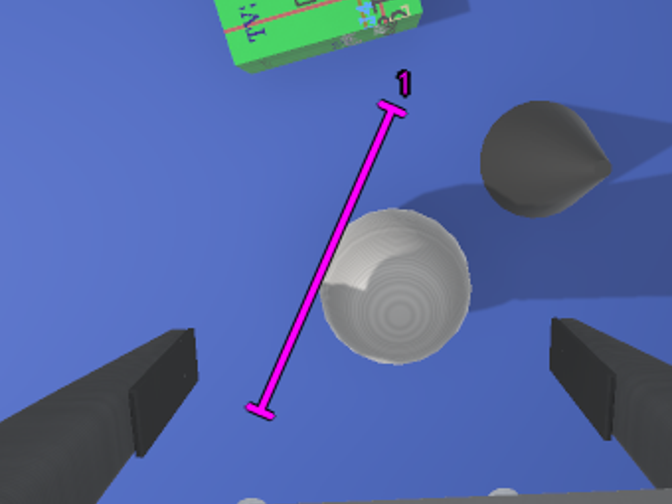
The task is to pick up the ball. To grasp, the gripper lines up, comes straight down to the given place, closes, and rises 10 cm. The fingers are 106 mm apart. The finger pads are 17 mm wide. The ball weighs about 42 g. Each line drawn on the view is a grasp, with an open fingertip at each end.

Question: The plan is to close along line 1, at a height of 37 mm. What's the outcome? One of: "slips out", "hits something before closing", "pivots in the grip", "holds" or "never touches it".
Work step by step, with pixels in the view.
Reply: Open fingertips: [260, 411] and [392, 108]
Way in: clear.
The fingers overlap it by 8 mm from their tips.
They meet a corner or a slope.
That's too steep for friction to hold.
Answer: slips out
